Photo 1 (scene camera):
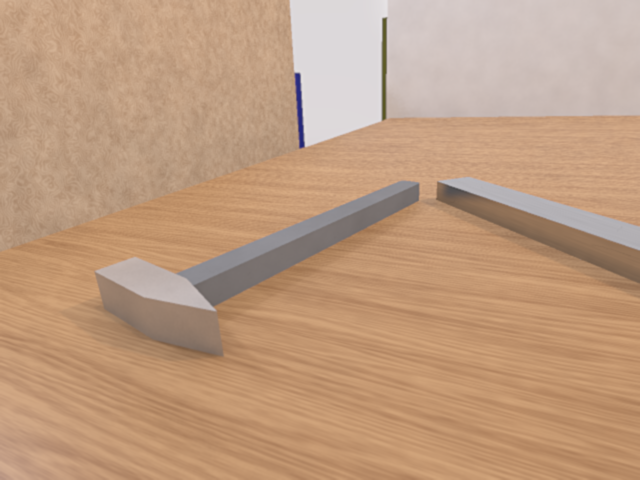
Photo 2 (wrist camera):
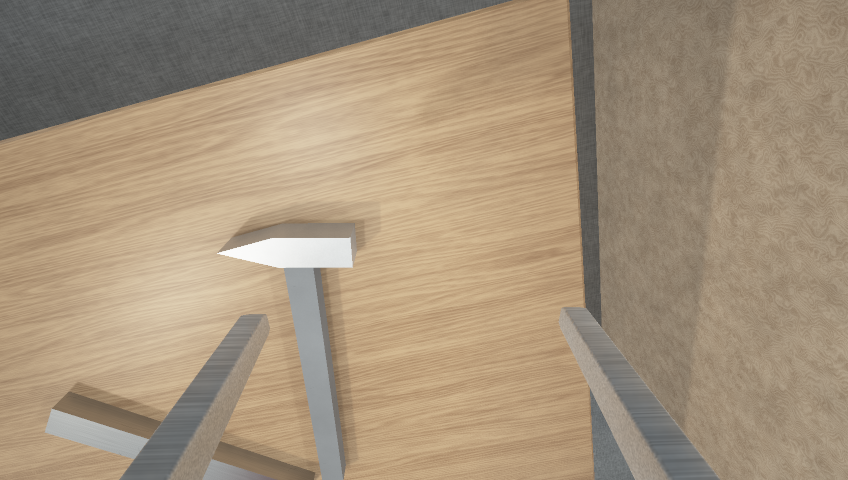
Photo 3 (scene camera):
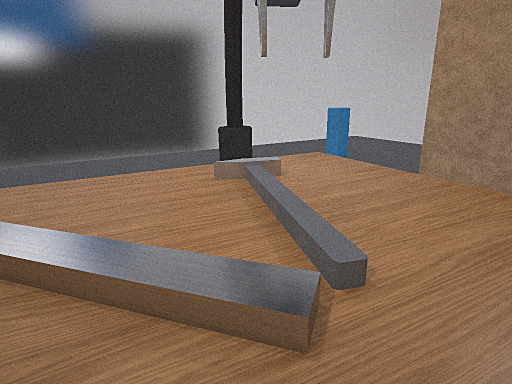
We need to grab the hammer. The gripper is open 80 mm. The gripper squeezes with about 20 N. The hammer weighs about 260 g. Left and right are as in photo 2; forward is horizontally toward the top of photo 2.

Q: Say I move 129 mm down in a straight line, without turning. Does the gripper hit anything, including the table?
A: No.
